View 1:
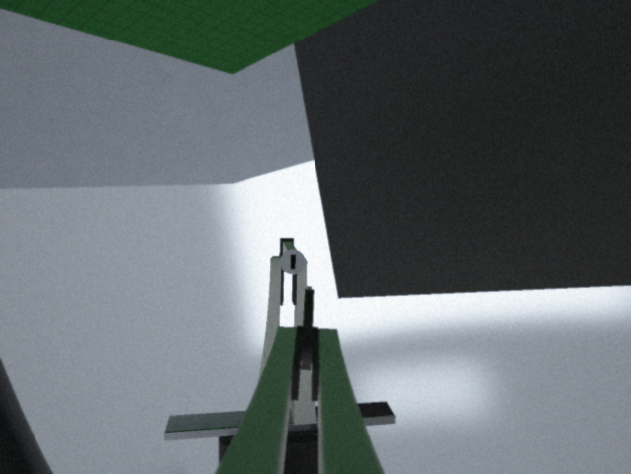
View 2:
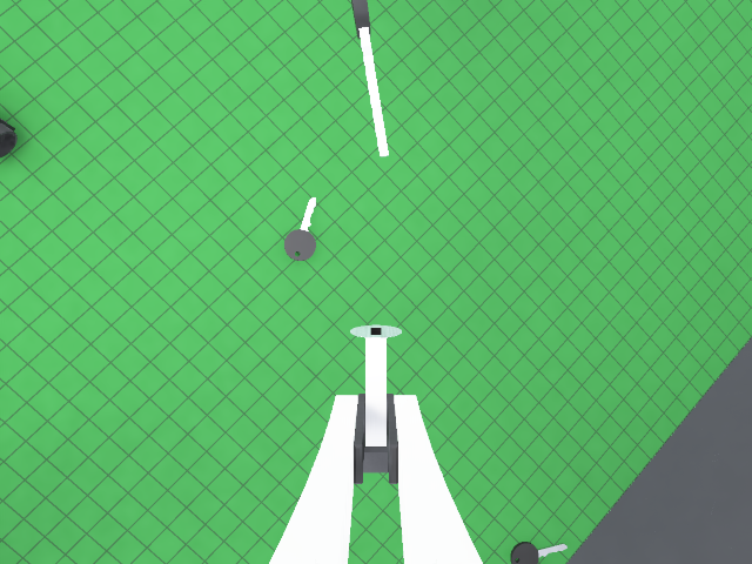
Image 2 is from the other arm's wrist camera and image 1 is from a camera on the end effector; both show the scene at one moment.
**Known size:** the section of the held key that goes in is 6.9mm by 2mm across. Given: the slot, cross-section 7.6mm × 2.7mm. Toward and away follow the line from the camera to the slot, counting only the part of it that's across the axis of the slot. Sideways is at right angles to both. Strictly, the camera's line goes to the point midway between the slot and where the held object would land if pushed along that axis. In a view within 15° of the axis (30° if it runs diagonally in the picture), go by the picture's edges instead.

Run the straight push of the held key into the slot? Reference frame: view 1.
Not yet. Tilt the held key's tail end 8° to the right and 5° further from the camera, pivoting on its tip. Shift the held key 3.5 mm nearer to the camera. Then push it straight in.
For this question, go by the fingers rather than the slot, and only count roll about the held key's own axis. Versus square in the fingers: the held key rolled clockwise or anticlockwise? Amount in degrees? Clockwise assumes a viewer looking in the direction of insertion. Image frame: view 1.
0°
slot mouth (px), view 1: [292, 261]
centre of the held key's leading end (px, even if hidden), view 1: [309, 292]
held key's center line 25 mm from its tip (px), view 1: [308, 313]
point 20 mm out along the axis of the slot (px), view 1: [298, 271]
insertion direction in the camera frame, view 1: [-0.17, -0.17, 0.97]
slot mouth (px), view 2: [375, 331]
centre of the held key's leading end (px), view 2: [384, 156]
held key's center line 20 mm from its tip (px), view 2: [369, 65]
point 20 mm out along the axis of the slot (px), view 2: [375, 250]
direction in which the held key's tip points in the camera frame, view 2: [0.17, 0.98, 0.14]
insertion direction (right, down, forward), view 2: [0.00, 0.99, 0.15]
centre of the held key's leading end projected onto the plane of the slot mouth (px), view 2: [383, 334]
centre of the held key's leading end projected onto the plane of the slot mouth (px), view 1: [296, 267]
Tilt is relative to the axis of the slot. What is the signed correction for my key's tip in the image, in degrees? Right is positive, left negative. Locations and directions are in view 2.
-10°
